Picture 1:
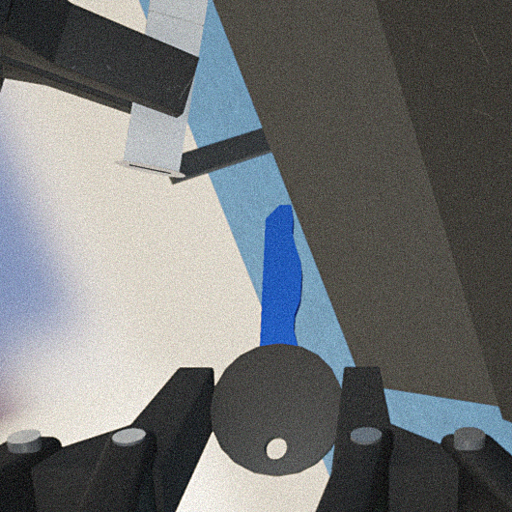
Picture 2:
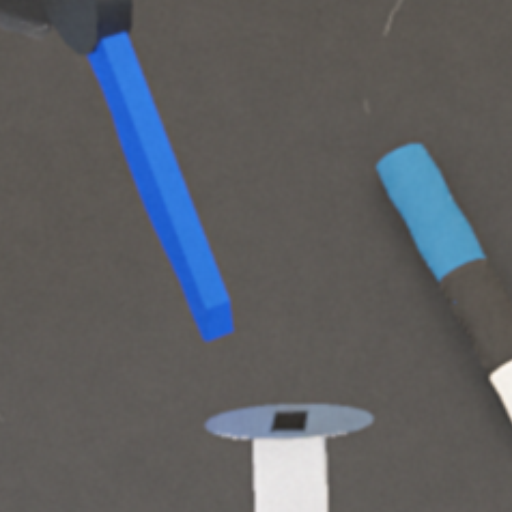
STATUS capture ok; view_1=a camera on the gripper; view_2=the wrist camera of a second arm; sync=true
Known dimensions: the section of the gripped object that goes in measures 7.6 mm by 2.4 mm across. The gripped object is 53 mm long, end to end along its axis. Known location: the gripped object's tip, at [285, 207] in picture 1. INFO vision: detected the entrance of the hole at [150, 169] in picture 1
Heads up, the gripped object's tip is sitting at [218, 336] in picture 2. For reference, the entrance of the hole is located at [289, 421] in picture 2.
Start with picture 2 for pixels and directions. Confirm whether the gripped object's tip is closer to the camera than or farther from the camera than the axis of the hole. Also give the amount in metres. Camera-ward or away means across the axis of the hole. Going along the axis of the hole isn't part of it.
farther, 0.0268 m
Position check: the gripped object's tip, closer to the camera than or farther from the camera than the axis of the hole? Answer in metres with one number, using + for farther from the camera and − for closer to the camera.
+0.0268
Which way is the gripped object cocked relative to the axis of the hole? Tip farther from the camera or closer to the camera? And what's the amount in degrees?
closer, 4°
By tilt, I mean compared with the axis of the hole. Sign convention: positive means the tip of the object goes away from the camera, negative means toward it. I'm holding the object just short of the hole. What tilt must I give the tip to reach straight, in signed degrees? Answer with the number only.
4
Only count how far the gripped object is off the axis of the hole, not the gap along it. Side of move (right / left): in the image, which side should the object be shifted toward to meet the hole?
Right
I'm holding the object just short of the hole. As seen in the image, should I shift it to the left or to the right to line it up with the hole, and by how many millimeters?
To the right, 5.9 mm
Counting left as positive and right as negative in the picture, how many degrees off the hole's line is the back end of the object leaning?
18°
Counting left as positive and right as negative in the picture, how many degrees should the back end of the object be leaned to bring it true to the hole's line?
-18°
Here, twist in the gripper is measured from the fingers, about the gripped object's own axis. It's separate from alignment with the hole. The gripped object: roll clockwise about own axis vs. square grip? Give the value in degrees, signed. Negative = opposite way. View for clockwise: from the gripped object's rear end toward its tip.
0
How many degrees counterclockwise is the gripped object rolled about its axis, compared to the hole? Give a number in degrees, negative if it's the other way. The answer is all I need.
+22
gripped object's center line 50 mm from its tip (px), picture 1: [276, 460]
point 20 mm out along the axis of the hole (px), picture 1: [133, 268]
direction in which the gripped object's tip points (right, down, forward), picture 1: [-0.01, -0.95, 0.31]
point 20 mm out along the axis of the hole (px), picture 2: [280, 175]
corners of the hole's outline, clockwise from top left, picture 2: [275, 411], [308, 411], [305, 431], [270, 432]
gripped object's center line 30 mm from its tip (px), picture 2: [101, 33]
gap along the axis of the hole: 0.0029 m
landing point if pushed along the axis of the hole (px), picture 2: [219, 366]
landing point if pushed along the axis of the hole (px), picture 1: [288, 192]
